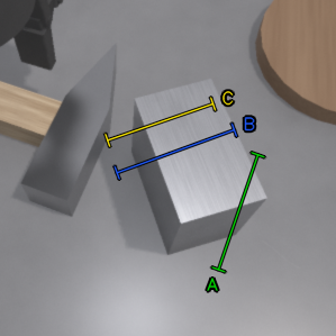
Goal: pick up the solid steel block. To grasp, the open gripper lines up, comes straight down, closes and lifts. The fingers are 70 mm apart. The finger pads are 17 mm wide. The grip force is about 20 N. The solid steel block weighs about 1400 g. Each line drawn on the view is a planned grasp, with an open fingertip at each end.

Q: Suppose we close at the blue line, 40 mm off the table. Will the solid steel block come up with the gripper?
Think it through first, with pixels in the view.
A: Open fingertips: (117, 172) and (234, 129)
Way in: clear.
The fingers overlap it by 22 mm from their tips.
Width at the pads: 42 mm
Once gripped, the pads press on it head-on.
Weight: about 1400 g
Center of mass: (188, 171), 10 mm horizontally from the middle of where it's gripped
The pads can hold that.
Answer: Yes.
